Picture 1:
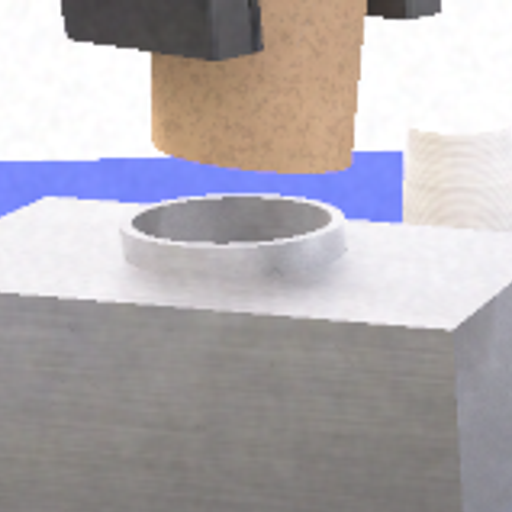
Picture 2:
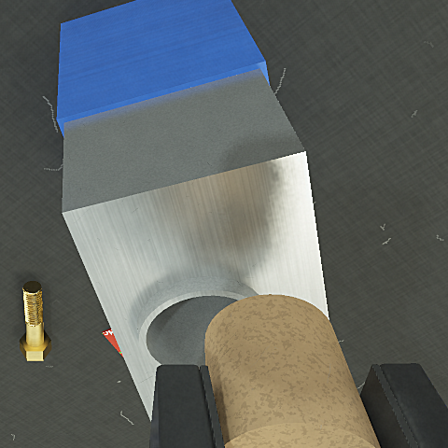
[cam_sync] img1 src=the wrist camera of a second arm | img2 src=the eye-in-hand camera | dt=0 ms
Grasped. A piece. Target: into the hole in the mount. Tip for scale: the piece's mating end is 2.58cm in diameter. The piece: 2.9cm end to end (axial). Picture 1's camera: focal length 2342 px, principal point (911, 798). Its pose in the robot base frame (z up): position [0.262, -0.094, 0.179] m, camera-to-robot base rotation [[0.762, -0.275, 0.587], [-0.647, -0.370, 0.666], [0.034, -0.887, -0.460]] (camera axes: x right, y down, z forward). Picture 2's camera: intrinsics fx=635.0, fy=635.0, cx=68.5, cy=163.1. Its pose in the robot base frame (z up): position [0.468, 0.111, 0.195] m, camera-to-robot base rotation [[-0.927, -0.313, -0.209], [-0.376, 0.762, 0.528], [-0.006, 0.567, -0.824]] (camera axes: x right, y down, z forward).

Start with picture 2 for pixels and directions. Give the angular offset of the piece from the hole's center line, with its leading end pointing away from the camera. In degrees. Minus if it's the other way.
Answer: 5.3
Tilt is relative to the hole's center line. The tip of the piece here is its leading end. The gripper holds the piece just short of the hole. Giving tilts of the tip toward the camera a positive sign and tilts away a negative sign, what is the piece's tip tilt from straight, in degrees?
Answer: -5.3°
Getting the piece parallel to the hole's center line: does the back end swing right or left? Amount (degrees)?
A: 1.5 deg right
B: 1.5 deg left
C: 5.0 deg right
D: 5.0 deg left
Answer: C
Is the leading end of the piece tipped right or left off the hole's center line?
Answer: right
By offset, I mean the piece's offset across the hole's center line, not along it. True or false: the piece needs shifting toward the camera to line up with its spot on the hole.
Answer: False
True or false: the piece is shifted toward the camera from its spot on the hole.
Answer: True
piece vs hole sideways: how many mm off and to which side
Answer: 12 mm, right
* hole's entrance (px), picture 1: (232, 219)
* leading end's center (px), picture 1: (253, 153)
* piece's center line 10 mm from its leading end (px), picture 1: (255, 72)
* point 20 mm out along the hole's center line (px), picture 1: (217, 66)
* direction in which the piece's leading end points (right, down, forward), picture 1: [-0.14, 0.91, 0.39]
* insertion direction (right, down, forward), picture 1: [-0.03, 0.89, 0.46]
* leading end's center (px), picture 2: (268, 341)
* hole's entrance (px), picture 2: (204, 336)
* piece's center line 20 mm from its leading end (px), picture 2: (286, 429)
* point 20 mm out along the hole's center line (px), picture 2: (221, 417)
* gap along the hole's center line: 12 mm
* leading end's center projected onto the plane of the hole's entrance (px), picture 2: (254, 296)
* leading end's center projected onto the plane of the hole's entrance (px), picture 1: (261, 247)
